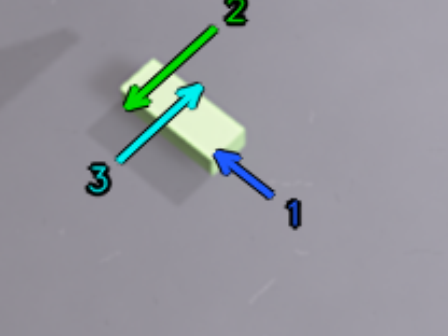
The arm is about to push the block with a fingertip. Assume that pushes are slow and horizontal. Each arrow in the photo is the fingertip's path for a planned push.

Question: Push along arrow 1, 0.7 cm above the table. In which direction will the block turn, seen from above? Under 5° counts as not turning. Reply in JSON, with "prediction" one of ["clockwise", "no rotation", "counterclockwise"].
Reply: {"prediction": "no rotation"}
